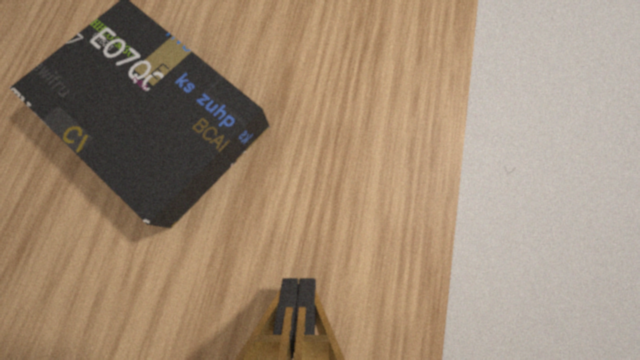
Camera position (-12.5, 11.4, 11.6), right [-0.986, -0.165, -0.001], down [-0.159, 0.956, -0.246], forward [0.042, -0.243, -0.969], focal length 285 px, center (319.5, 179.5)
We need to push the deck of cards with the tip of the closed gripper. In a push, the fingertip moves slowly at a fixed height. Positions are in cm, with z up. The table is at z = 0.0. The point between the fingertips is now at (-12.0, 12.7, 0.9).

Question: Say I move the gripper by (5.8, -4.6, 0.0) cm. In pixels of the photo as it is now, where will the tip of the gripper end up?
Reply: (177, 142)

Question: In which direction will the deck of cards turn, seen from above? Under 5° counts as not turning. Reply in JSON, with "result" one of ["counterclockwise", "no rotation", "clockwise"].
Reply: {"result": "no rotation"}

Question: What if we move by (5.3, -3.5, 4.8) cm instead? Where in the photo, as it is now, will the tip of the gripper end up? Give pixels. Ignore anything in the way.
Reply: (80, 108)
